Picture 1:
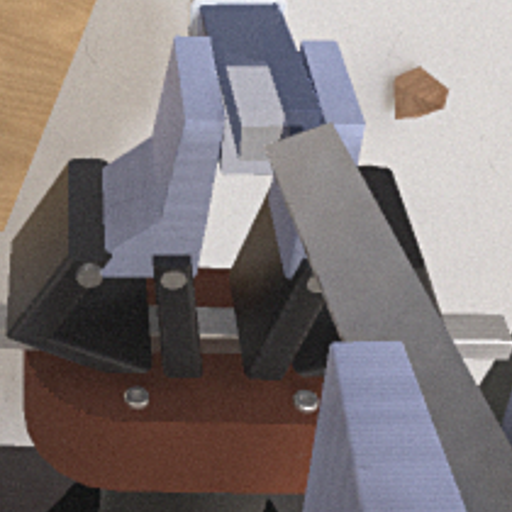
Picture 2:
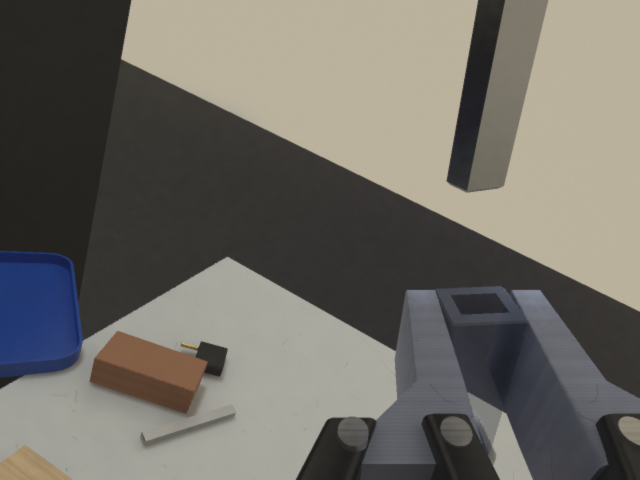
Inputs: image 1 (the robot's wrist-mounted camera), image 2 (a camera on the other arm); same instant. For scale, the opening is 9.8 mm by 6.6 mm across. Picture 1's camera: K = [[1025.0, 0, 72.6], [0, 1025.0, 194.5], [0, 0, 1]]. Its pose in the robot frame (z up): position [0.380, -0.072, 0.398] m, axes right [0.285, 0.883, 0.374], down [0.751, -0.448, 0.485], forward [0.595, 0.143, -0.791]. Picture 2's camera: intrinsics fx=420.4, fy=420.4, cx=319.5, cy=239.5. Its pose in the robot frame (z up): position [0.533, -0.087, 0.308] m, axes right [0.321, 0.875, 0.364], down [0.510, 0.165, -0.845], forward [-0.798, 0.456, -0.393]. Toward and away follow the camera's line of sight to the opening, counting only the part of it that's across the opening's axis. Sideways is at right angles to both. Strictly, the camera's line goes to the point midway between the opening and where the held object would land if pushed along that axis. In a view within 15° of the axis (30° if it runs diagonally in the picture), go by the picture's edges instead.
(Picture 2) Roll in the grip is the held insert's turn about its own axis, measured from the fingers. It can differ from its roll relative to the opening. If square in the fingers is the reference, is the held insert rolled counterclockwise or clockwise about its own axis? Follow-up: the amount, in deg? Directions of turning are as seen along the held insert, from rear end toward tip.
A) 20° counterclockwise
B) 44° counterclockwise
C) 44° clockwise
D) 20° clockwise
A

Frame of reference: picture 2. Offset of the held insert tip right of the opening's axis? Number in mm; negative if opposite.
-5

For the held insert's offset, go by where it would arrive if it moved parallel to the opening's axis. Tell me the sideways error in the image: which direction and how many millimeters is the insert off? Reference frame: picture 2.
Left, 5 mm

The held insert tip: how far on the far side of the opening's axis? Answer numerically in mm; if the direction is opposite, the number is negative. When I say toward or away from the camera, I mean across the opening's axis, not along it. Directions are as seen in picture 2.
11

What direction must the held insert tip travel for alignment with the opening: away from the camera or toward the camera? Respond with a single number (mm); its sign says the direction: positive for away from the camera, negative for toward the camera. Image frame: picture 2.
-11

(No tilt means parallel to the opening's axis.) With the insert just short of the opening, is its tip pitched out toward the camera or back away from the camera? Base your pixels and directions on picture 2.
Out toward the camera

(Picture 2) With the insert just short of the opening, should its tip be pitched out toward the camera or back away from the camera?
Back away from the camera

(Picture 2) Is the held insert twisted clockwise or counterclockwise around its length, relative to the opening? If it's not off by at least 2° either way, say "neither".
counterclockwise

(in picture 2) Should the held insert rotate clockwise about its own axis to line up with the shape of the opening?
yes

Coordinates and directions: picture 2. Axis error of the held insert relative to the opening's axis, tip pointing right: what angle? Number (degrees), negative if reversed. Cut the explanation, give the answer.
-1

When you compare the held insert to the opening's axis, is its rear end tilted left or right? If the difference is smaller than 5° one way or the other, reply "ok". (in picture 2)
ok
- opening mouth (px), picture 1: (271, 143)
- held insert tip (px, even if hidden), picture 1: (302, 150)
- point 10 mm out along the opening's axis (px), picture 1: (281, 177)
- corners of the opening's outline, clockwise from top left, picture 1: (241, 126), (303, 125), (299, 160), (239, 161)
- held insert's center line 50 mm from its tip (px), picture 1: (423, 404)
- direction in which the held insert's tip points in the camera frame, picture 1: [-0.05, -0.53, 0.85]
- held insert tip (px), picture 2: (474, 186)
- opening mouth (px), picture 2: (479, 303)
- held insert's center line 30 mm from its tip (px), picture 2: (508, 23)
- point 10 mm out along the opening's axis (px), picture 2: (488, 262)
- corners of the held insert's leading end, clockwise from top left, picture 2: (450, 185), (481, 181), (498, 188), (466, 192)
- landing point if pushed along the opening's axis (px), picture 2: (458, 272)
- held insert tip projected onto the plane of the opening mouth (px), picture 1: (277, 78)

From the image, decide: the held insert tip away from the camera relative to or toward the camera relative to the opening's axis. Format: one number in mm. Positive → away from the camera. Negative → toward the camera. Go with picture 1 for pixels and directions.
-11

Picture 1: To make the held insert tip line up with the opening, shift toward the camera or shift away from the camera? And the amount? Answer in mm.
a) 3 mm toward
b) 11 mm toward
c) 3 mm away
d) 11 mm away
d
